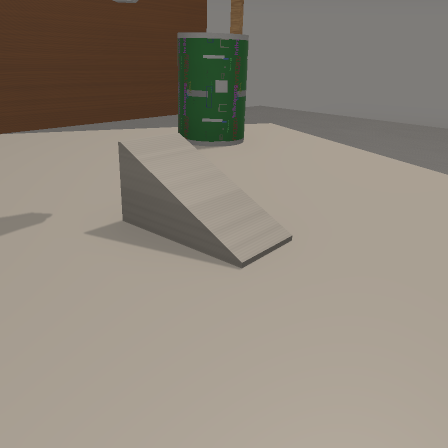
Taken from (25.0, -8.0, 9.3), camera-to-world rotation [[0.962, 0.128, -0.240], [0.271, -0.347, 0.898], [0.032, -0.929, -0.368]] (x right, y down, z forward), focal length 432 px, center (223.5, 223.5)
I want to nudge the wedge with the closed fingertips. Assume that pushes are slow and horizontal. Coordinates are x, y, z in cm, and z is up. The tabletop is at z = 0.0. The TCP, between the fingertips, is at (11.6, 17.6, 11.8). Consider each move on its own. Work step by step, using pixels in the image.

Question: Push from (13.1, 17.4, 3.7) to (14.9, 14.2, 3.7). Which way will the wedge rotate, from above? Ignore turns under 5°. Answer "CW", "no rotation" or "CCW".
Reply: Center of mass: (187, 198)
Path: (150, 143) to (156, 156)
Looking along the push, its line passes 1.6 cm right of the center of mass.
Pushing on the right turns it counterclockwise.
Answer: CCW

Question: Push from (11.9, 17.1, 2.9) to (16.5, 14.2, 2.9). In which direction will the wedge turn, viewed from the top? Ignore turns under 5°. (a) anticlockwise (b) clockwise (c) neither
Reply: Center of mass: (187, 198)
Path: (131, 154) to (182, 172)
Looking along the push, its line passes 0.1 cm left of the center of mass.
That leaves almost no lever to turn it.
Answer: c

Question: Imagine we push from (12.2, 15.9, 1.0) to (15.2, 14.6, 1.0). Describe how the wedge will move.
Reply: Center of mass: (187, 198)
Path: (129, 188) to (164, 199)
The line of the push goes through the center of mass.
That leaves almost no lever to turn it.
Answer: It slides along with almost no turn.
